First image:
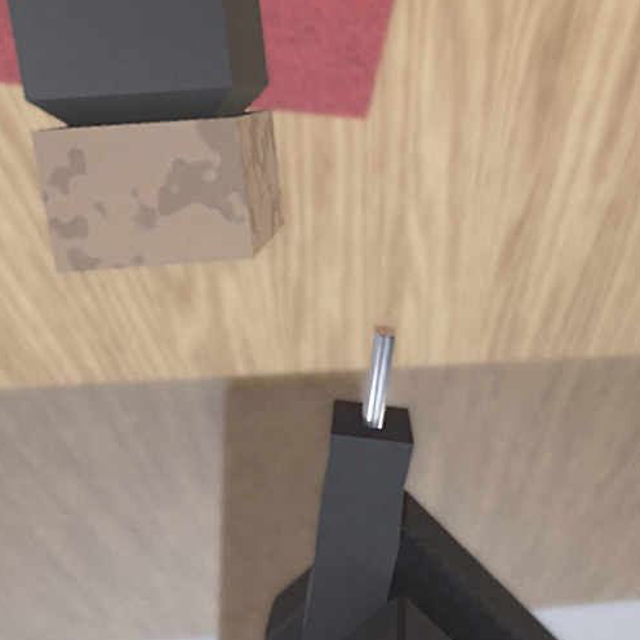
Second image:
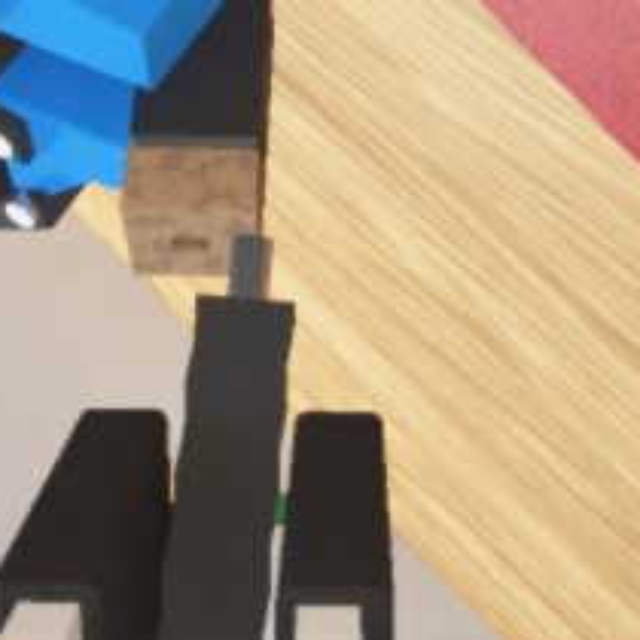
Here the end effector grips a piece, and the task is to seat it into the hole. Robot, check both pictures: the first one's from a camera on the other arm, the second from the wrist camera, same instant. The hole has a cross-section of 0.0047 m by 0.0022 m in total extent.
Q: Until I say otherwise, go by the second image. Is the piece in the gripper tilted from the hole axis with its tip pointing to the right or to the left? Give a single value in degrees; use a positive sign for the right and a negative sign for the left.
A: 1.8

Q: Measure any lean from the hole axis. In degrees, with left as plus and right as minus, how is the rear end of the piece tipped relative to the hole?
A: +1.8°

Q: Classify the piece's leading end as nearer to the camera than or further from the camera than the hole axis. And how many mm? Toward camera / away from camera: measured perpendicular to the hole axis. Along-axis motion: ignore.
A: nearer, 14.4 mm

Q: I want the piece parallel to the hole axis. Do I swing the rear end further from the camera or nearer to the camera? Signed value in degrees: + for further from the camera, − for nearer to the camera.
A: -13.1

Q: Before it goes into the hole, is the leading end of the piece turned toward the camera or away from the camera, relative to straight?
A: toward
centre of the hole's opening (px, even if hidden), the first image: (183, 245)
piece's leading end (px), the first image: (385, 330)
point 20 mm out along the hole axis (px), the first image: (219, 499)
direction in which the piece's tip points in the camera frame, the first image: [0.16, -0.97, -0.19]
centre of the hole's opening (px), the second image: (192, 243)
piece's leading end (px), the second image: (253, 238)
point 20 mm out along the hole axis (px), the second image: (178, 392)
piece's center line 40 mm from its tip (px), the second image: (212, 633)
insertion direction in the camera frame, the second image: [0.01, -0.84, 0.54]
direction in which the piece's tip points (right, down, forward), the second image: [0.07, -0.94, 0.33]
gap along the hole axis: 9.7 mm
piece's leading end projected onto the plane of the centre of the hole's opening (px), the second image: (257, 166)
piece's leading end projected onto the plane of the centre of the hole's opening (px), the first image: (375, 215)

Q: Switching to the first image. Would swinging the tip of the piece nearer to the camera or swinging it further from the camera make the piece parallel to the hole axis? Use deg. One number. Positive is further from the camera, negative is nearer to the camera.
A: -1.5
